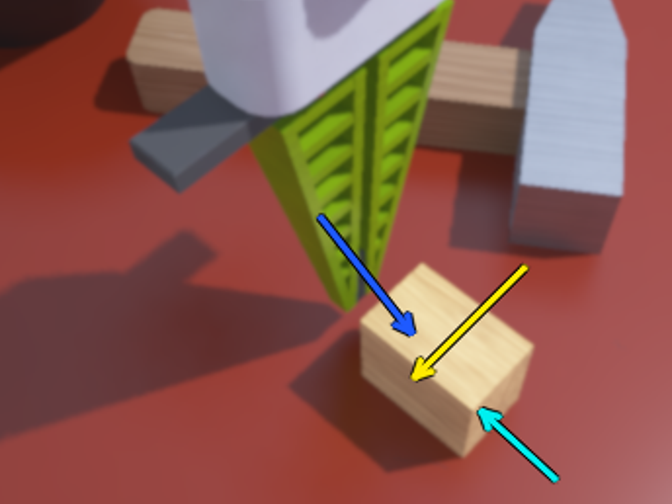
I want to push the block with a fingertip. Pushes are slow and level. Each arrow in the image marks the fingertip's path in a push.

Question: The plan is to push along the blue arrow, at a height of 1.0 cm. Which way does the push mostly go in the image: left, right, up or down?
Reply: down

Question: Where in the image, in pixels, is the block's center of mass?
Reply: (442, 361)

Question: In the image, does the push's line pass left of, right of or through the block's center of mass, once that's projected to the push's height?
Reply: Through it

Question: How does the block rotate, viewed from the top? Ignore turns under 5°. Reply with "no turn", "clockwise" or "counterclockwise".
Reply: no turn
